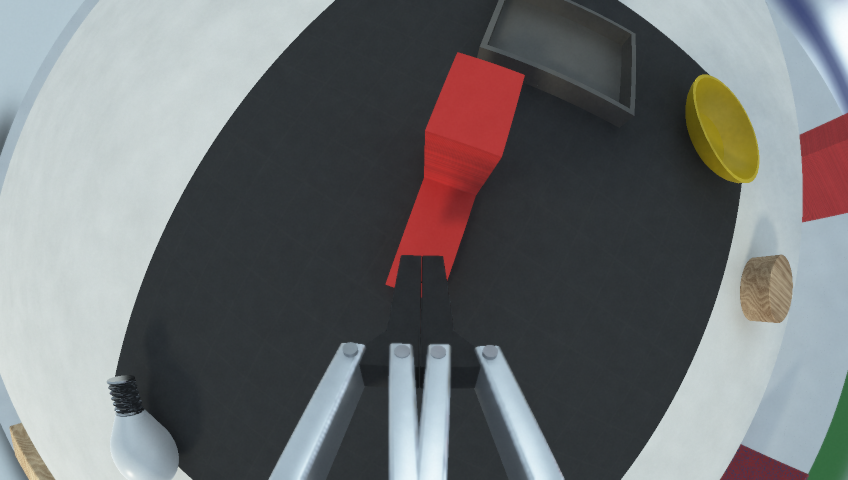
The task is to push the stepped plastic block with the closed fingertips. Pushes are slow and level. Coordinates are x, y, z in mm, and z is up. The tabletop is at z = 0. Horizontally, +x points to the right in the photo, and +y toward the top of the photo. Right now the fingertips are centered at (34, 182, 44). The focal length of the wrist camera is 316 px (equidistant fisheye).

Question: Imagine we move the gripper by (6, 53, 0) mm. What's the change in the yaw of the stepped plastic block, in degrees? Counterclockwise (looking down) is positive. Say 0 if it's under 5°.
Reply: -6
